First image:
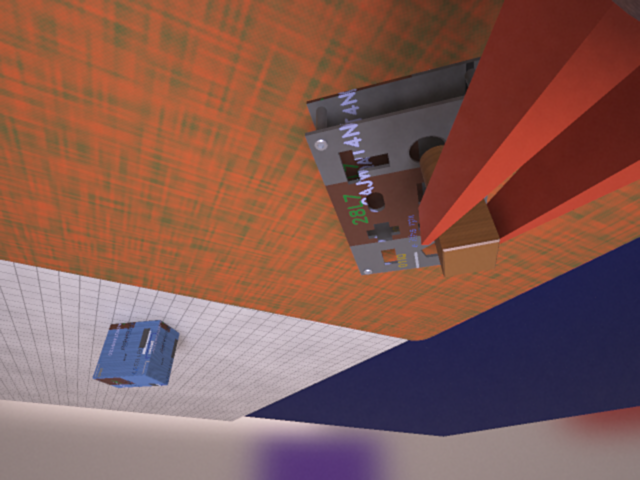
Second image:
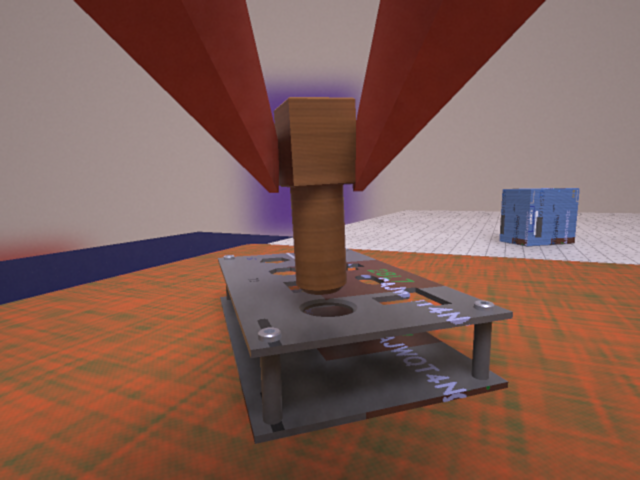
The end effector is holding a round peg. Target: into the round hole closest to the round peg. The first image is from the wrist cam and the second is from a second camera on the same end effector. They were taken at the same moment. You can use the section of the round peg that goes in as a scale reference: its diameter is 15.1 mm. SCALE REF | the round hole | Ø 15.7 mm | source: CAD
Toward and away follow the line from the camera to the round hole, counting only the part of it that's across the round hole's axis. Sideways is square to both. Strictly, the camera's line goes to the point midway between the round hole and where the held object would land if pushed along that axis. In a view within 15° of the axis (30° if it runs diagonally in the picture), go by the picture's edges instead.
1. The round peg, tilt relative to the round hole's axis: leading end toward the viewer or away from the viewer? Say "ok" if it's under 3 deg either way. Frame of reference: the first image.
ok
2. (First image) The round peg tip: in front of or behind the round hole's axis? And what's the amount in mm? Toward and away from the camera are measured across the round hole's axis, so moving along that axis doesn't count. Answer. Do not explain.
In front, 3 mm
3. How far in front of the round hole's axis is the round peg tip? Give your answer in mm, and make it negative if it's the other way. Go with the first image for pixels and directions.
3
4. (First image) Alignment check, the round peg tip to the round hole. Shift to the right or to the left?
Left
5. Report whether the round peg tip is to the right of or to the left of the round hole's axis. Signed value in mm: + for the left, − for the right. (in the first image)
-3
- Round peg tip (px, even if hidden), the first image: [436, 156]
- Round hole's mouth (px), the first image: [427, 152]
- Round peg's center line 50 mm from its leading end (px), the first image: [468, 254]
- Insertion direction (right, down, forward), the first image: [0.01, -0.83, 0.56]
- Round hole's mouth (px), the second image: [328, 307]
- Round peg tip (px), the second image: [321, 288]
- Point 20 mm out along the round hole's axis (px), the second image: [327, 243]
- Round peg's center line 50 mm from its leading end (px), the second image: [312, 112]
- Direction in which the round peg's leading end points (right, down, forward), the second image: [0.05, 0.98, 0.19]
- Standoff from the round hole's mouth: 7 mm
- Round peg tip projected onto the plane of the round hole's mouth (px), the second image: [322, 311]
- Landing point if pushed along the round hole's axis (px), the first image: [434, 145]
